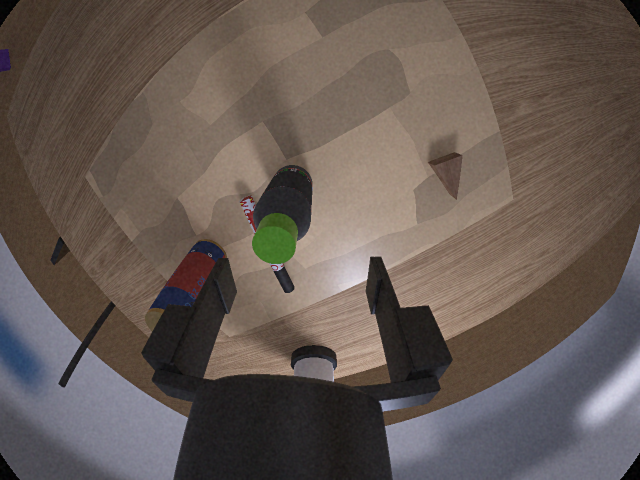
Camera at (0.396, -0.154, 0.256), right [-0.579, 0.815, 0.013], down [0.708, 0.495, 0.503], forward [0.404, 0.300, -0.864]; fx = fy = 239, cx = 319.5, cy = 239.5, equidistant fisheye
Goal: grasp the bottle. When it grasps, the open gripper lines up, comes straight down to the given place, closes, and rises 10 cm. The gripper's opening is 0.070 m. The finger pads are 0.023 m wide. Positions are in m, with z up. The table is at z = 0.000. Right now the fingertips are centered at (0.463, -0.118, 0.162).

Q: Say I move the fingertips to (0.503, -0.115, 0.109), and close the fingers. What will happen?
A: The fingers miss it, and close on air.

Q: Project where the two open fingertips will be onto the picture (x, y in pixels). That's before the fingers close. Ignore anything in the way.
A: (236, 267) and (323, 267)
